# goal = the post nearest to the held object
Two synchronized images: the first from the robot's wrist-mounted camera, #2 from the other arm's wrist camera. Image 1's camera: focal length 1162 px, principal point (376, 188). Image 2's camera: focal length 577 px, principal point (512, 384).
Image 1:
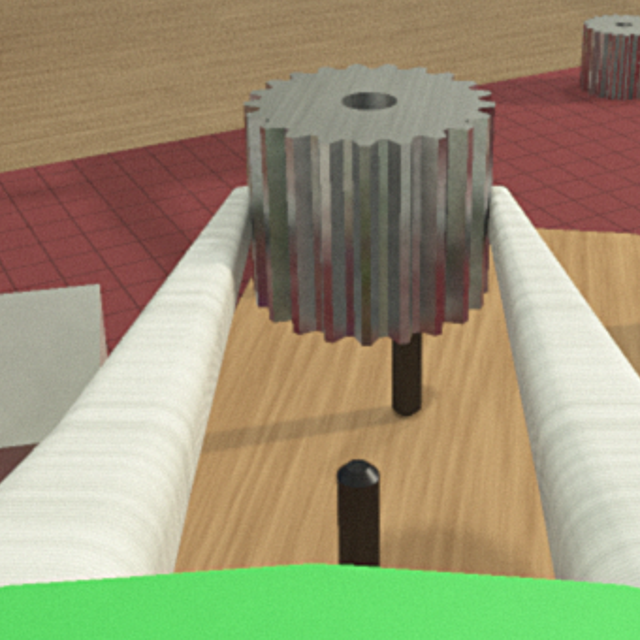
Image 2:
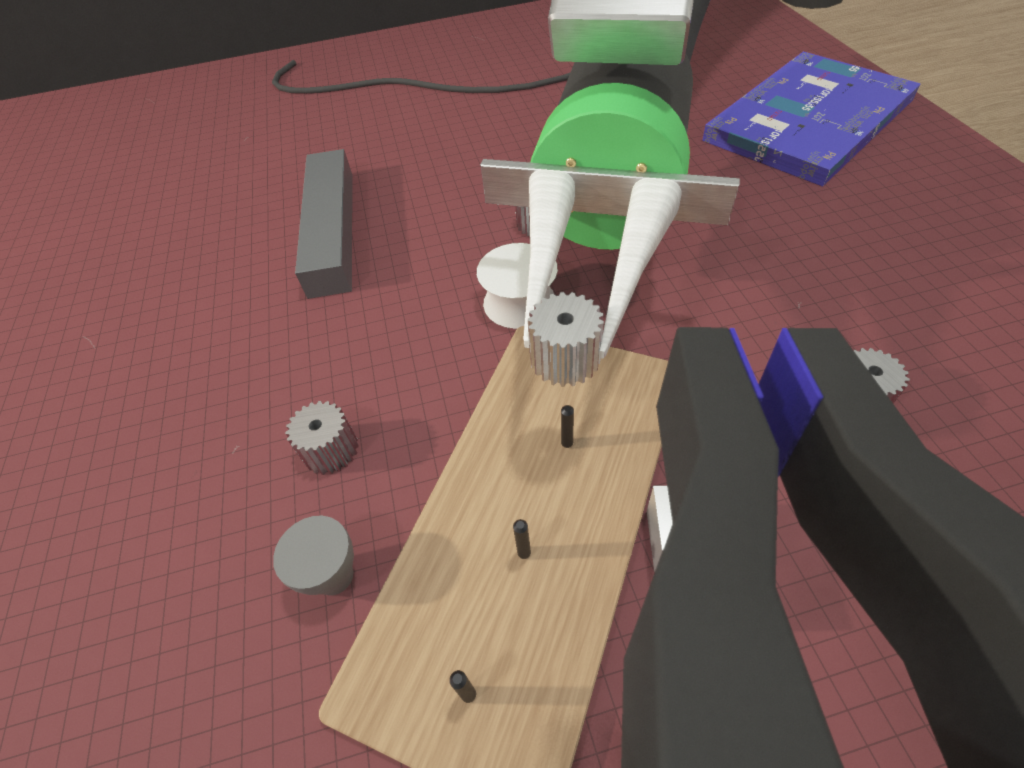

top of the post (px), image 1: (357, 465)
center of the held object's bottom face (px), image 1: (370, 285)
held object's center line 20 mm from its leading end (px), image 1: (369, 131)
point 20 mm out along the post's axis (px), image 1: (356, 337)
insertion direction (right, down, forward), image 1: [0.00, 0.92, 0.39]
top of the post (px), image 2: (567, 408)
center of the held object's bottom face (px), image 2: (565, 359)
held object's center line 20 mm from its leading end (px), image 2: (565, 325)
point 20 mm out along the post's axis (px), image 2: (567, 381)
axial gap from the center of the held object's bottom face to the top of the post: 29.6 mm
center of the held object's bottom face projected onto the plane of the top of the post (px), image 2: (564, 401)
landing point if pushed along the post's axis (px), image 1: (372, 483)
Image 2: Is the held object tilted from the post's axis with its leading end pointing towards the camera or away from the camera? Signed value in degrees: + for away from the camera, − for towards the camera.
0
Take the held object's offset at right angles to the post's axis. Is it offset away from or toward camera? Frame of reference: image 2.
Away
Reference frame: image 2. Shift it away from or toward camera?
Toward
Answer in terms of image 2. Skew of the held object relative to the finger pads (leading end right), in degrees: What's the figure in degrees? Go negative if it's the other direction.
0
